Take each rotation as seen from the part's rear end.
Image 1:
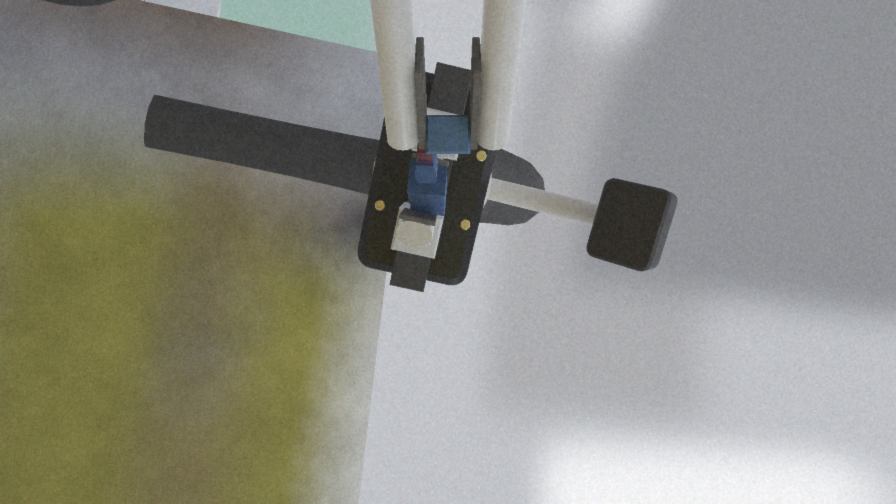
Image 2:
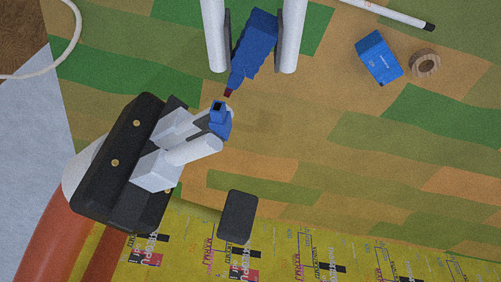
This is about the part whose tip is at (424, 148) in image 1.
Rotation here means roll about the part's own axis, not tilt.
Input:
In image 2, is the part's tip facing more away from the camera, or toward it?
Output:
Away
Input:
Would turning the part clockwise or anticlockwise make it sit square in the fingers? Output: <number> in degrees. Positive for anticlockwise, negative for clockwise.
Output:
+10
